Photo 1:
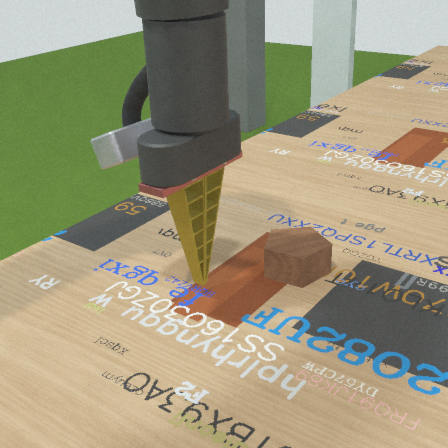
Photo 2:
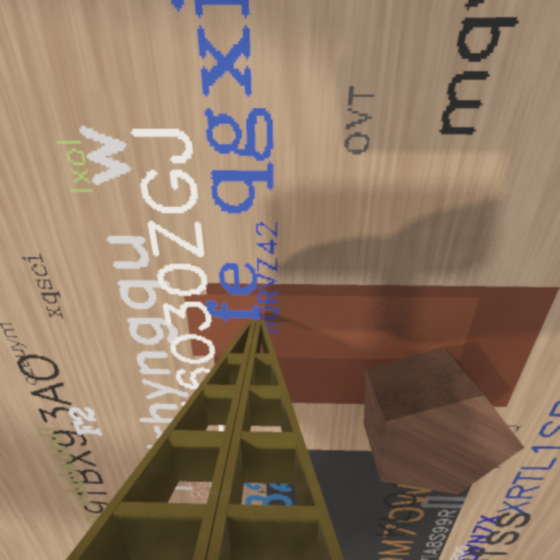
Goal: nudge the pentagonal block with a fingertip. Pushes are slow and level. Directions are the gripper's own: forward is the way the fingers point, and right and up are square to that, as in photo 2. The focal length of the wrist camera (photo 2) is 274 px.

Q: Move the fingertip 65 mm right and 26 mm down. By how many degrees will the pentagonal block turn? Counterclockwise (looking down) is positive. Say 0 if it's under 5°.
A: -21
